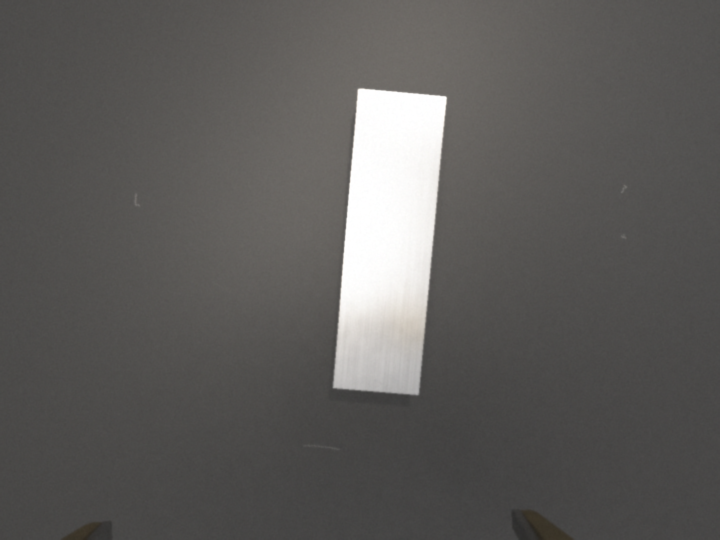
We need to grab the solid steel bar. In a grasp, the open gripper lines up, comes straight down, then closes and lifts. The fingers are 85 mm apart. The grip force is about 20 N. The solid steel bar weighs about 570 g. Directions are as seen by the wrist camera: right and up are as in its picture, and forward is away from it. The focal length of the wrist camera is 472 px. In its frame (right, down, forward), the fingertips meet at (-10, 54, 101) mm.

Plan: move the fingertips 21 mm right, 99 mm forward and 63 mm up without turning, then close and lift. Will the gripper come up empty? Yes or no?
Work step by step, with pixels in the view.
Open fingertips: (285, 251) and (485, 246)
Their height above the table: 7 mm
Way in: clear.
The fingers overlap it by 10 mm from their tips.
Width at the pads: 35 mm
Once gripped, the pads press on it about 5° from head-on.
Weight: about 570 g
Center of mass: (387, 244), 2 mm horizontally from the middle of where it's gripped
The pads can hold that.
Answer: No

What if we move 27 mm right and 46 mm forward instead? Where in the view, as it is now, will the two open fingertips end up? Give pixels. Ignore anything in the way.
(277, 447) and (549, 440)

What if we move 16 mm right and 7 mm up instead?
(189, 498) and (586, 487)

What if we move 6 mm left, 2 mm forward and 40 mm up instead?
(87, 341) and (479, 331)

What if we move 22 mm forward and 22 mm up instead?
(158, 396) and (483, 388)

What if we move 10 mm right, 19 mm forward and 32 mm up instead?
(190, 360) and (525, 352)
